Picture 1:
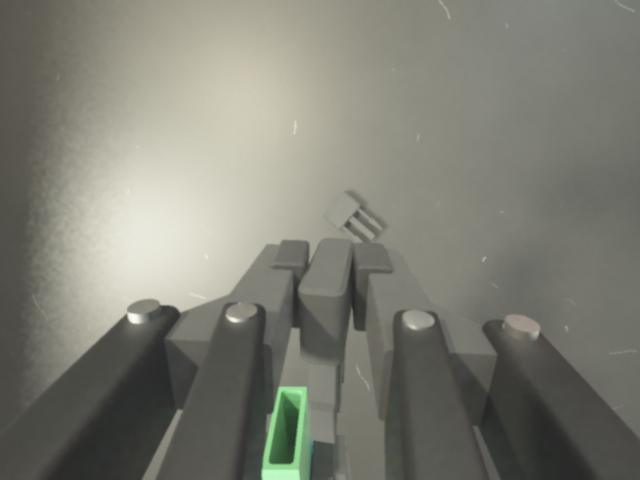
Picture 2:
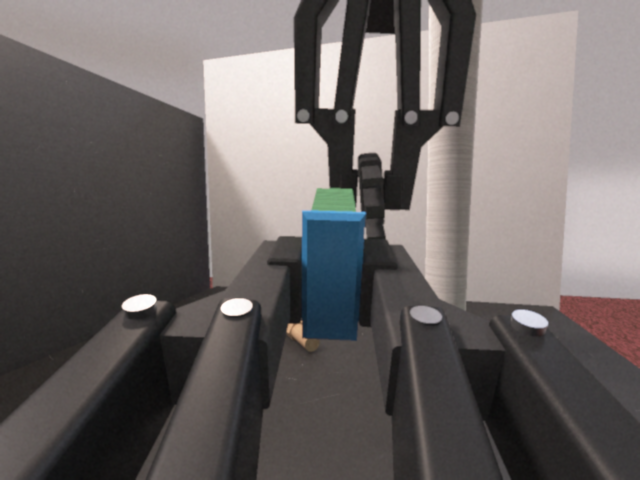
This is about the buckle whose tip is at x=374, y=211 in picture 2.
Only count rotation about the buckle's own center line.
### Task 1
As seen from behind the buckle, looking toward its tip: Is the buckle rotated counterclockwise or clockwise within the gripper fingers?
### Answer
clockwise

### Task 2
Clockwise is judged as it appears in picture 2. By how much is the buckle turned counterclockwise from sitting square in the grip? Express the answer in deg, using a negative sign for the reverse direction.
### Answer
7

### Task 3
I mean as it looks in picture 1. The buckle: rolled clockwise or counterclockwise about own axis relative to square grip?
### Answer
clockwise

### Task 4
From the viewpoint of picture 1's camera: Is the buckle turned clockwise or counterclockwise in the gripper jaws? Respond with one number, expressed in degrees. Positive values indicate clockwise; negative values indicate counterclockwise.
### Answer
7
